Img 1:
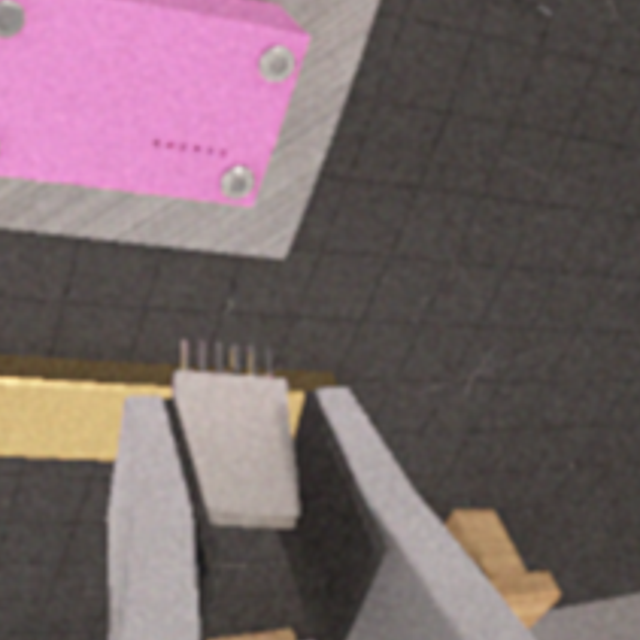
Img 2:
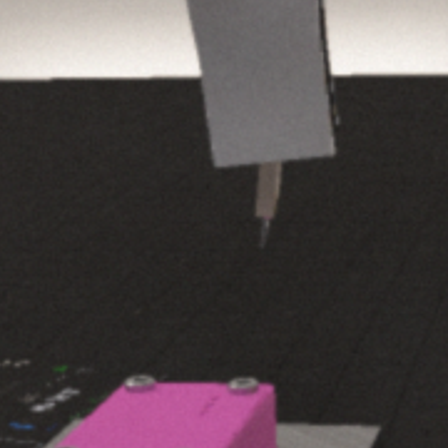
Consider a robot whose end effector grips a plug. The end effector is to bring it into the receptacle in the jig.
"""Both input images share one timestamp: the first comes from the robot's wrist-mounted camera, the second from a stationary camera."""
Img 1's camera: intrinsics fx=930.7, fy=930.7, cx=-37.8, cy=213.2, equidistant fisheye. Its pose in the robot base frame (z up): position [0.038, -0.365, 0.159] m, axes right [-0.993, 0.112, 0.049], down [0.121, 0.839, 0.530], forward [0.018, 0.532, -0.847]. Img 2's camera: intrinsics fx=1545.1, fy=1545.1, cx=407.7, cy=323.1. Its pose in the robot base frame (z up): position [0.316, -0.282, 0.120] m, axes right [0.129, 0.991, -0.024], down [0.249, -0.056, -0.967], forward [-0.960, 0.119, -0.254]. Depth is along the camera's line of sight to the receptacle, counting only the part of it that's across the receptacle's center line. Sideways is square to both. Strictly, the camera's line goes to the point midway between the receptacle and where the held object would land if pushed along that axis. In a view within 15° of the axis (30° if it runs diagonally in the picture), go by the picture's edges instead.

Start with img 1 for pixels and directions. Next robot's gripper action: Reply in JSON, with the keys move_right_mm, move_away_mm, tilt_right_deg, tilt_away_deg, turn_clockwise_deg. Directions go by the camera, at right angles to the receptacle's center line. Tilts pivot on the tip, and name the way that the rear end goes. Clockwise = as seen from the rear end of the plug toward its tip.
{"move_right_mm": 8.5, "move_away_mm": -10.8, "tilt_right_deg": 14, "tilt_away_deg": -2, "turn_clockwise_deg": 9}
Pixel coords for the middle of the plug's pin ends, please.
(226, 345)
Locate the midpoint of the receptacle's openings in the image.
(190, 148)
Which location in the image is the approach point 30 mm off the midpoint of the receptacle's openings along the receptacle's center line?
(241, 244)
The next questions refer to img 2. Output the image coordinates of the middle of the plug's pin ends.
(264, 234)
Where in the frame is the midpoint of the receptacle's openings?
(209, 404)
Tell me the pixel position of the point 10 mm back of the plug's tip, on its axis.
(268, 189)
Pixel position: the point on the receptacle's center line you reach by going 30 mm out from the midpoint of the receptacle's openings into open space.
(201, 267)
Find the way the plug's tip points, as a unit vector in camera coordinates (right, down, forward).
[-0.12, 0.89, 0.43]
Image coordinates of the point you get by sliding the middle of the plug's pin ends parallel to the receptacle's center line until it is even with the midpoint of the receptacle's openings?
(272, 406)
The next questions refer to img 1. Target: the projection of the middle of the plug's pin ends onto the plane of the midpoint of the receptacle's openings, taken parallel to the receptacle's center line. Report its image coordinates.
(170, 214)
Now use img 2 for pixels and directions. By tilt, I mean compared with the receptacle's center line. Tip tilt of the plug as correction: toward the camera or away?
As correction, the tip should be tilted 12° toward the camera.
